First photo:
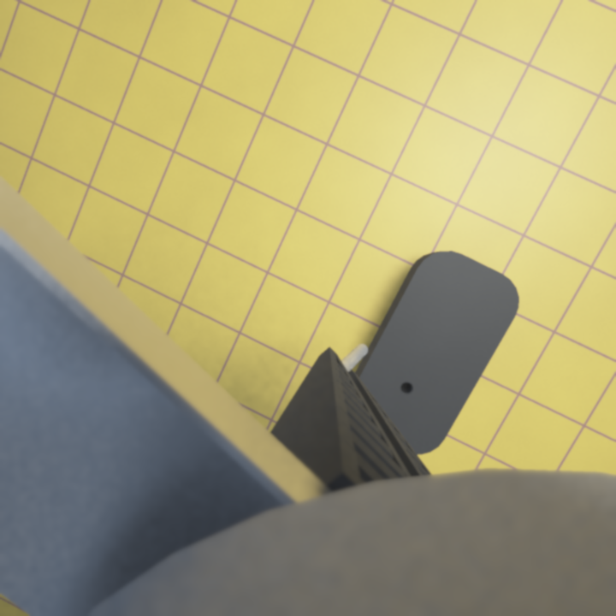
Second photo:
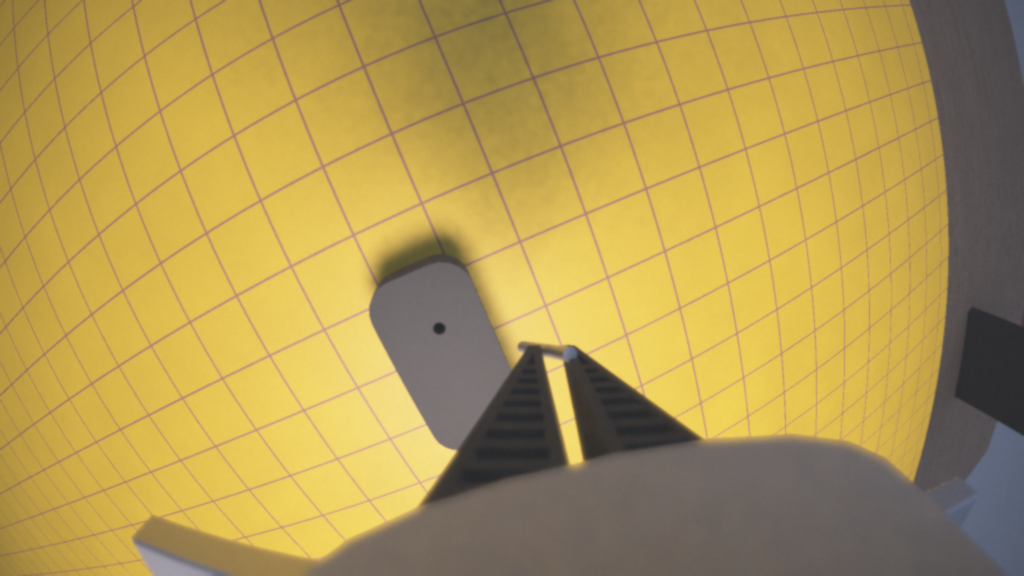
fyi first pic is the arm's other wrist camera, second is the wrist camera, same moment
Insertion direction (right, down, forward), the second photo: [-0.17, -0.26, 0.95]
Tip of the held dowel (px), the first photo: (362, 349)
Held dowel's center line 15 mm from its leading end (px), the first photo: (348, 362)
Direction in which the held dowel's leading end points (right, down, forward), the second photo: [-0.31, 0.07, 0.95]
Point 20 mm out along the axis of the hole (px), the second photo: (440, 348)
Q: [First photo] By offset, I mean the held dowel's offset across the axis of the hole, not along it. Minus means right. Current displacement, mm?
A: 19 mm
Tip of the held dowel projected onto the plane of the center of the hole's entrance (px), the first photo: (359, 337)
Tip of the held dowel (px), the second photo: (523, 346)
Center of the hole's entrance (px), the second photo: (439, 328)
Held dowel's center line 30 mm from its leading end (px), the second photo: (559, 352)
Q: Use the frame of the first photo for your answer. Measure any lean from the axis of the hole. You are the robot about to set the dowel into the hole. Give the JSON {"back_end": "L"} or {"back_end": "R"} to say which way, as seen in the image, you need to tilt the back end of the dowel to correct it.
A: {"back_end": "R"}
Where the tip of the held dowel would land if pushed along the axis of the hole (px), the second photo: (511, 323)
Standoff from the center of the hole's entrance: 2.4 cm
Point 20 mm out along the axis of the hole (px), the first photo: (415, 404)
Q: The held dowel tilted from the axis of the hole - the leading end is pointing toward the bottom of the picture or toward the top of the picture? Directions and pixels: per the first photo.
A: Up
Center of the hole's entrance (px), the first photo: (406, 388)
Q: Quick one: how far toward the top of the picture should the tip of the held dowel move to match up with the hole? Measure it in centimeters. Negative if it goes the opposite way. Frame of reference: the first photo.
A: -2.0
